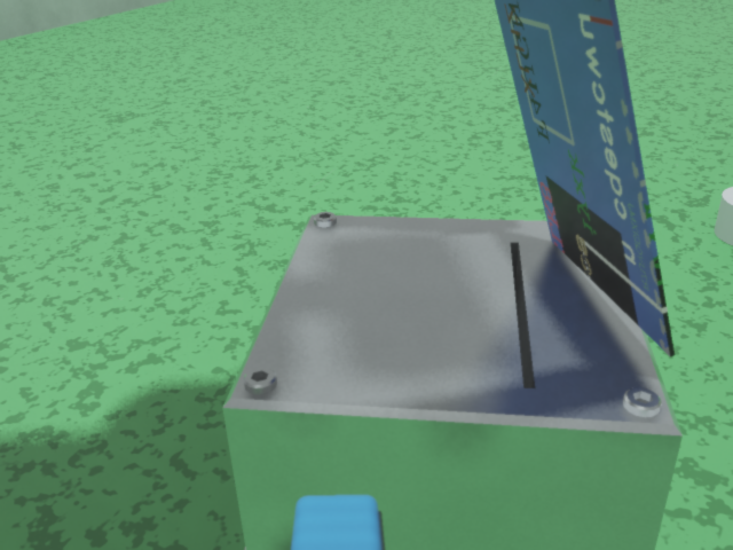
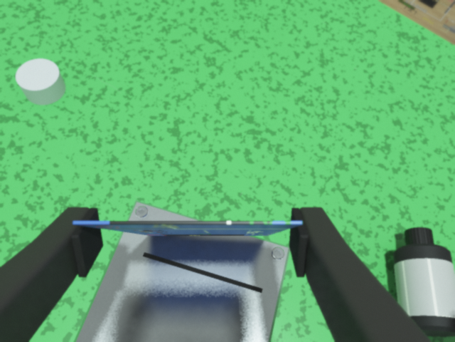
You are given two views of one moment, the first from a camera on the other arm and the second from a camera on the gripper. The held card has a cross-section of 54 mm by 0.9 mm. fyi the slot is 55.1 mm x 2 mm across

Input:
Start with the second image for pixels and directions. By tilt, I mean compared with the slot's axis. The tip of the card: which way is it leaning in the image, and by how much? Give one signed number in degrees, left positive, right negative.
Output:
-4°
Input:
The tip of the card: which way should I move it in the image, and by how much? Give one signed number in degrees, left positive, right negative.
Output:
4°
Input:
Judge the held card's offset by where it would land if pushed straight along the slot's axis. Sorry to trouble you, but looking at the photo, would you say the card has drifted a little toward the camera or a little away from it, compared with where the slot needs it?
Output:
away
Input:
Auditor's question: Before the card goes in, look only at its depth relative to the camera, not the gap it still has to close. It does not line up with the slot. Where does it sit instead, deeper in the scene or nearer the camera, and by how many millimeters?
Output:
Deeper in the scene, 16.6 mm
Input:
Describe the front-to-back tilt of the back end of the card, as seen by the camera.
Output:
Leaning toward the camera
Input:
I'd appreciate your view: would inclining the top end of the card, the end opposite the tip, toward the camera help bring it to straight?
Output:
No
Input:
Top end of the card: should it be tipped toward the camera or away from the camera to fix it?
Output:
away
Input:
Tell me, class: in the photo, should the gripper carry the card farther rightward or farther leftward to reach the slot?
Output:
It should carry it farther leftward.
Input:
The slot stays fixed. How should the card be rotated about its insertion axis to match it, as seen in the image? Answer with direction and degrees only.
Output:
clockwise 17 degrees
